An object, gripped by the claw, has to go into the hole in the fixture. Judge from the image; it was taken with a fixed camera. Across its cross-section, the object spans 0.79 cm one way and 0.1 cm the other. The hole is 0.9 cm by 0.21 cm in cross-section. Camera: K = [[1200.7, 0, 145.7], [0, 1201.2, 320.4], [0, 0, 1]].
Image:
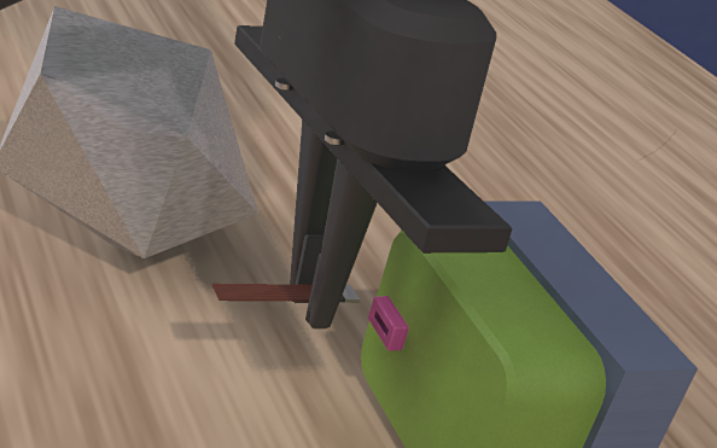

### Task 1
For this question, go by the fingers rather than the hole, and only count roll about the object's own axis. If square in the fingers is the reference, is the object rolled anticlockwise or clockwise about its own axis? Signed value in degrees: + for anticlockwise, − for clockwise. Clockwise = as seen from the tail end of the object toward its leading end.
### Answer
0

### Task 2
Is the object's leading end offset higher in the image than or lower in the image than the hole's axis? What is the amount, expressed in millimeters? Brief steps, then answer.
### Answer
Leading end at (354, 293), hole at (380, 323)
Gap along the axis ≈ 5.9 mm
Pushed straight in, it lands at (376, 293)
Its miss has a component of 30.2 px toward the top of the picture
Scale that way ≈ 3.87 px/mm
Offset = 30.2 / 3.87 = 7.8 mm
So: Higher, 7.8 mm

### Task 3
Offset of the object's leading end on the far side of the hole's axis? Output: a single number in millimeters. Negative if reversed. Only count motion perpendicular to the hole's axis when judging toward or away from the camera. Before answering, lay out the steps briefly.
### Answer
Leading end at (354, 293), hole at (380, 323)
Gap along the axis ≈ 5.9 mm
Pushed straight in, it lands at (376, 293)
Its miss has a component of 3.7 px further from the camera
Scale that way ≈ 1.72 px/mm
Offset = 3.7 / 1.72 = 2.2 mm
So: 2.2

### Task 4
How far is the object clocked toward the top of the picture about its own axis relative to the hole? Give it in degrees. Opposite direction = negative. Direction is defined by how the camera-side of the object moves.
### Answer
5

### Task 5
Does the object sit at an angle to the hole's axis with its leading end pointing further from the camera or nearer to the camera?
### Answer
Nearer

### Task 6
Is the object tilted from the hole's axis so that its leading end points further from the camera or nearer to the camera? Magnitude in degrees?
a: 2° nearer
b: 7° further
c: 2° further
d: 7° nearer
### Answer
a
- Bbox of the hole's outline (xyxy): [373, 309, 388, 336]
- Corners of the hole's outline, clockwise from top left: (374, 309), (388, 330), (386, 336), (373, 316)
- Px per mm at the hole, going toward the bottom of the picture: 3.9
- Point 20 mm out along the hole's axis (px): (308, 325)
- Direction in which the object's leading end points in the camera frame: [0.98, 0.01, 0.22]
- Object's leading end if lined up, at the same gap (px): (359, 323)
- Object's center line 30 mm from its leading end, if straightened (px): (245, 295)
